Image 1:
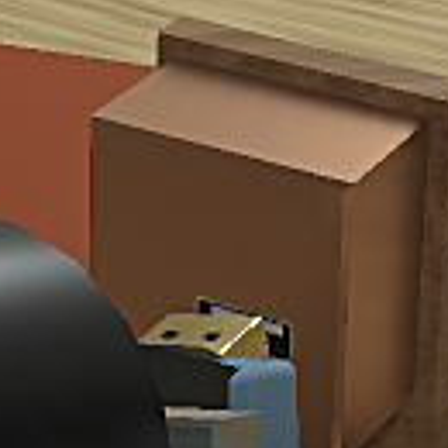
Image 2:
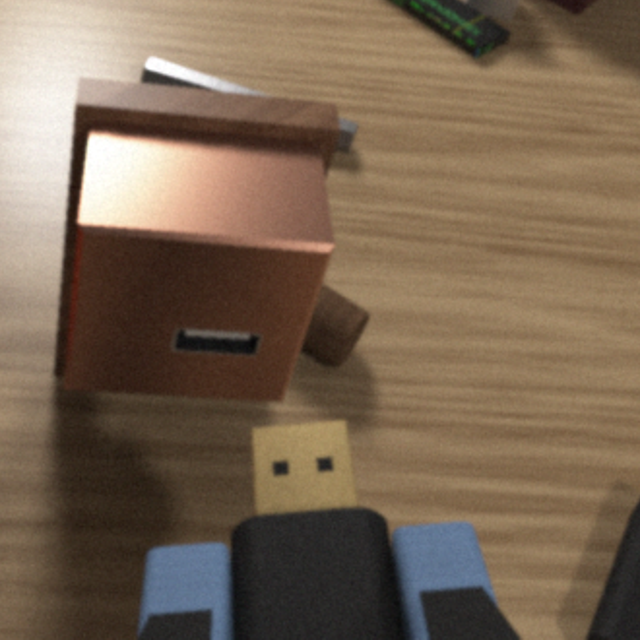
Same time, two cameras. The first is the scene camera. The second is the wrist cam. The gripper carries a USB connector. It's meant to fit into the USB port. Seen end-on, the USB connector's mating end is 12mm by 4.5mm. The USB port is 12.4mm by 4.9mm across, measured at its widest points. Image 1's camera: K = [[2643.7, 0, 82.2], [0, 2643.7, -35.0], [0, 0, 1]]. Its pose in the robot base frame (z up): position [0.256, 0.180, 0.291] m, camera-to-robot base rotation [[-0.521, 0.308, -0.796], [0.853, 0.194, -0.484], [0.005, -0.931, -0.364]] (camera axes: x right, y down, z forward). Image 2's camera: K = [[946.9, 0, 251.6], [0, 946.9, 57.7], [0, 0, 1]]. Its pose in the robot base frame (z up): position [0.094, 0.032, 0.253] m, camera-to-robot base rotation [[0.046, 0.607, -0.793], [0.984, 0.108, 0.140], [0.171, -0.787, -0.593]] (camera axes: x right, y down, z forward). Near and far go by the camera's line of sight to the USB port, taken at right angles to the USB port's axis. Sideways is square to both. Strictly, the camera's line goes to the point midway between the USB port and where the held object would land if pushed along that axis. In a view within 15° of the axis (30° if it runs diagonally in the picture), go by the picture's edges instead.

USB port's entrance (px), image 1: (243, 330)
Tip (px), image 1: (219, 333)
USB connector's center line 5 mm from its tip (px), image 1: (197, 352)
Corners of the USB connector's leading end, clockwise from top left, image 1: (169, 312), (263, 315), (271, 353), (177, 349)
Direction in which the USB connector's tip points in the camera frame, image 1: [0.52, -0.31, 0.80]
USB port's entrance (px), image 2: (216, 342)
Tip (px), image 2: (299, 432)
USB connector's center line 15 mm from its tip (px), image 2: (311, 555)
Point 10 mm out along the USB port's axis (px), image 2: (218, 402)
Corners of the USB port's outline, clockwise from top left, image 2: (177, 329), (260, 335), (254, 354), (173, 349)
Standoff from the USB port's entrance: 2.16 cm
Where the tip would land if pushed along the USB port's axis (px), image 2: (286, 293)
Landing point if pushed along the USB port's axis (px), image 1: (309, 255)
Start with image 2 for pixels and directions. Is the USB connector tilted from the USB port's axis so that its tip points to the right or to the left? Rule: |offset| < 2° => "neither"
neither
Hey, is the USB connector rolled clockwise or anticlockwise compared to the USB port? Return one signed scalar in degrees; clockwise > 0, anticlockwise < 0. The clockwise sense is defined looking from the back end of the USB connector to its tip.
-14.5
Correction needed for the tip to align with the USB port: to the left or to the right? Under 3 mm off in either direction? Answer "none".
Left
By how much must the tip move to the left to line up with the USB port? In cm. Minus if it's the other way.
1.06
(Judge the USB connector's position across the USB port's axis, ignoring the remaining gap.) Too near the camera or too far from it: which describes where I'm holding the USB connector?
Too near the camera.
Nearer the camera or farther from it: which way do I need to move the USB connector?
Farther from it.
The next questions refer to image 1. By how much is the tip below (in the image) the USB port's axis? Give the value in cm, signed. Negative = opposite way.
-0.15
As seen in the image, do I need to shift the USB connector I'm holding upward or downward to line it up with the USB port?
downward
